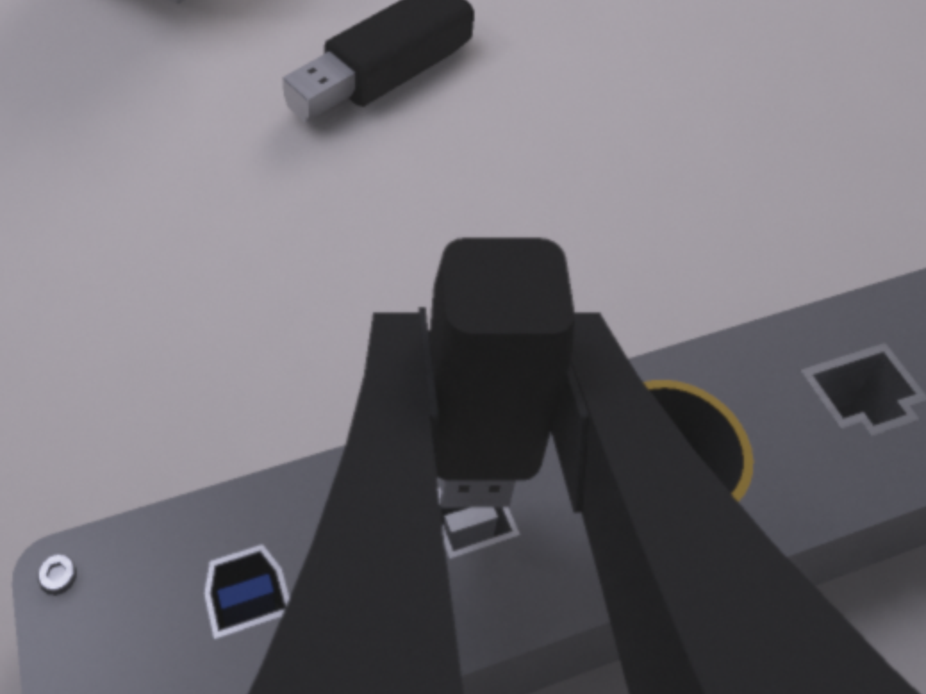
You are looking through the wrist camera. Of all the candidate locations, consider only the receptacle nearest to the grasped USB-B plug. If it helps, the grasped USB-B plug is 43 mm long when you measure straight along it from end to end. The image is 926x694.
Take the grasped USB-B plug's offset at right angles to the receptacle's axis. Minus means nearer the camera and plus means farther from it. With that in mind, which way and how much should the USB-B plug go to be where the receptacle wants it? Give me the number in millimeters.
+1 mm
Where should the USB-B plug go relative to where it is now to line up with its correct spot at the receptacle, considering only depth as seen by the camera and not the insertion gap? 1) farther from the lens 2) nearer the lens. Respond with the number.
1
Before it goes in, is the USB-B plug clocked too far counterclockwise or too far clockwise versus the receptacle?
clockwise
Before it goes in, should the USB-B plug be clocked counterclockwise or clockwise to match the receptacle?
counterclockwise
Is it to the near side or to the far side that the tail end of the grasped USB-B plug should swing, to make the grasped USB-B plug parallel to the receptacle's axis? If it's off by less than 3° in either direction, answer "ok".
ok
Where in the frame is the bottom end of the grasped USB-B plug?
[473, 478]
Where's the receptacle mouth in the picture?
[471, 513]
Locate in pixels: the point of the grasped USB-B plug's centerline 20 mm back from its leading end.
[486, 399]
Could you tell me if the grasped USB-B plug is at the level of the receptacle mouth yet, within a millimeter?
No
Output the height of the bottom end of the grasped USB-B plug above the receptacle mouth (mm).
11 mm
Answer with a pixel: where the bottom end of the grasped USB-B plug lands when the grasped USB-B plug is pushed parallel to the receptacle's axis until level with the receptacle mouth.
[466, 517]
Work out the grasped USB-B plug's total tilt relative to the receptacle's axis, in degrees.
2°
